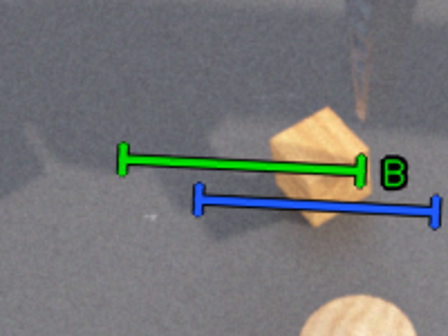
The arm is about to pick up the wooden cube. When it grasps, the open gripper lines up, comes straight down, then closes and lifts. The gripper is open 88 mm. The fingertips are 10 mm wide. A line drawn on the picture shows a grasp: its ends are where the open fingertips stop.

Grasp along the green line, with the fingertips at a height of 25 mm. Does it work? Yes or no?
No
